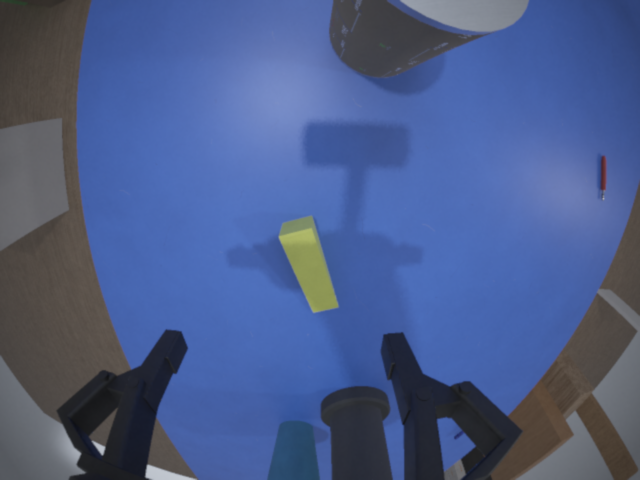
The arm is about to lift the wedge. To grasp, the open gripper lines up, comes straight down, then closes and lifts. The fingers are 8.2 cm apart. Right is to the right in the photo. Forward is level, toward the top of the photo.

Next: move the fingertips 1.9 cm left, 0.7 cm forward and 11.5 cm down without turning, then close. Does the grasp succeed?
No
